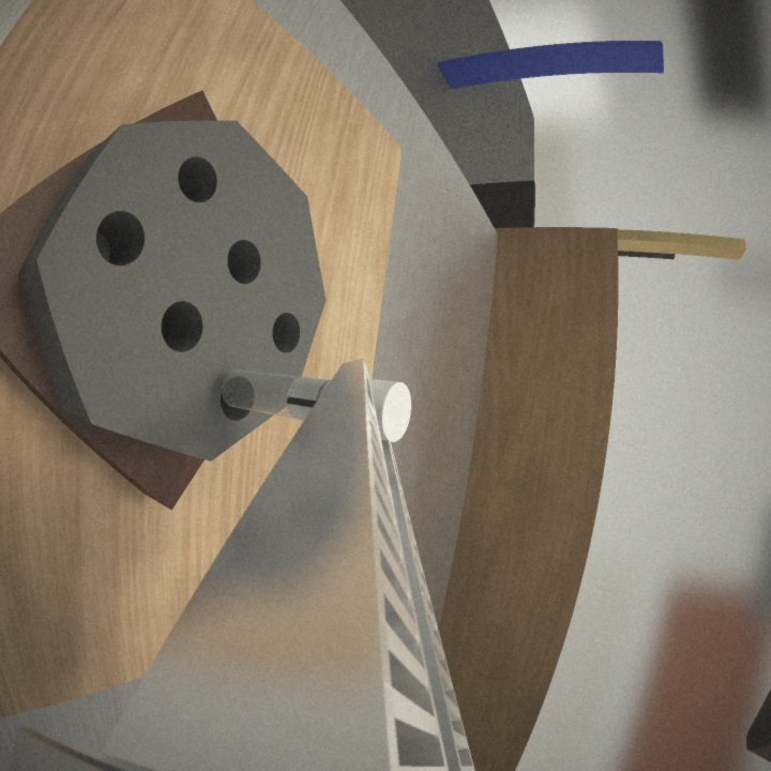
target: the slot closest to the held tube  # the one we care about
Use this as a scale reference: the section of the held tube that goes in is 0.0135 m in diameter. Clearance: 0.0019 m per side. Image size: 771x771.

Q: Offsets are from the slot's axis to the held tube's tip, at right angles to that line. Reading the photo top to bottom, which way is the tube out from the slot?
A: Toward the top

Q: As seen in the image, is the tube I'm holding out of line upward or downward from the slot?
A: upward

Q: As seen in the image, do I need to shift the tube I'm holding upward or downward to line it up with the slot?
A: downward

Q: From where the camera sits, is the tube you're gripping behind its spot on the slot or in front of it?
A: In front
